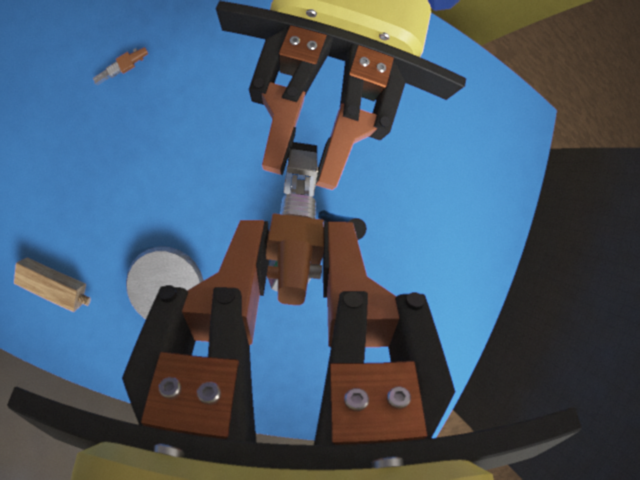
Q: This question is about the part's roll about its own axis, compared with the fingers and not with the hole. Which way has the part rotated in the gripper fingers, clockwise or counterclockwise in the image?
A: Clockwise
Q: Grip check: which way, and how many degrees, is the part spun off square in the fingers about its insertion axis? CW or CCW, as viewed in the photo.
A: CW 7.5°
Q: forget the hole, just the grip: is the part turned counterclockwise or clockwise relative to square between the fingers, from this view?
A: clockwise
